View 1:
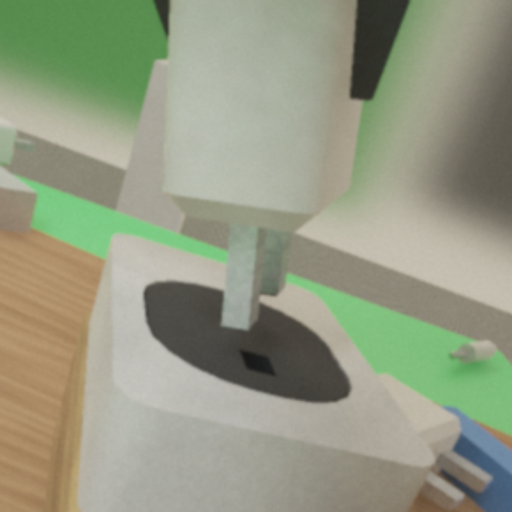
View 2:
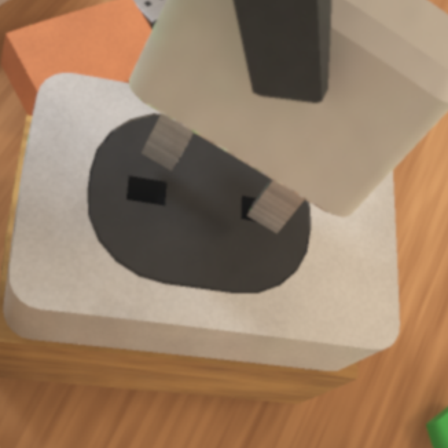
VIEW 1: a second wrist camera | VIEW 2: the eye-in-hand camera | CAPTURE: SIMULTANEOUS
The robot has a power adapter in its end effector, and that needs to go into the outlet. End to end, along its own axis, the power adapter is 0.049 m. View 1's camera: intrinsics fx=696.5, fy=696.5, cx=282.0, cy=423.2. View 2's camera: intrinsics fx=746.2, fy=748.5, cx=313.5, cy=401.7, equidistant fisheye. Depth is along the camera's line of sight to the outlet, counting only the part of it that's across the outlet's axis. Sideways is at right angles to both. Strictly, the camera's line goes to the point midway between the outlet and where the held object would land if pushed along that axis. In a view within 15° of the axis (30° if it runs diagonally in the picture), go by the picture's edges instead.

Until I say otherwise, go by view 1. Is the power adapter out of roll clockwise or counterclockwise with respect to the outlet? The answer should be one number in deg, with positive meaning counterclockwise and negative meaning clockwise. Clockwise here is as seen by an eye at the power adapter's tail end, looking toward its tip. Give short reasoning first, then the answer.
Across its tip, its midline runs from (244, 305) to (268, 309)
Matched to the outlet, that would run from (244, 306) to (268, 307)
So it's rolled about 24° clockwise
=> -24
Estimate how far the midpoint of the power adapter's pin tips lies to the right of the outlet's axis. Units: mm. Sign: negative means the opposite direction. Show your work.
Tip at (256, 307), outlet at (246, 335)
Gap along the axis ≈ 5.2 mm
Pushed straight in, it lands at (246, 335)
Its miss has a component of 0.2 px right
Scale that way ≈ 5.93 px/mm
Offset = 0.2 / 5.93 = 0.0 mm
=> 0.0
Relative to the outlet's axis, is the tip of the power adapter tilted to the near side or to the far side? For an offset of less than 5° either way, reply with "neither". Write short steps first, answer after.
If it were straight, the power adapter would be seen about 74° from end-on
It's seen about 74° from end-on
Its tail end leans 74 - 74 = 0°
=> neither
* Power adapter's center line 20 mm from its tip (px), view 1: (269, 181)
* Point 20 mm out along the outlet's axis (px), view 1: (287, 221)
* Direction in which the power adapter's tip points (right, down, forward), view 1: [-0.11, 0.90, 0.42]
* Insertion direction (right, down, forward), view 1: [-0.35, 0.84, 0.41]
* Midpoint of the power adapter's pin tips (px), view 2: (212, 188)
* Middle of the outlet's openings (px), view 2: (204, 200)
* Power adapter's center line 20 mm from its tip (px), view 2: (261, 113)
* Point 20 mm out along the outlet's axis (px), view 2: (242, 149)
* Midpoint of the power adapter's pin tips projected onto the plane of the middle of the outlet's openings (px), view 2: (203, 200)
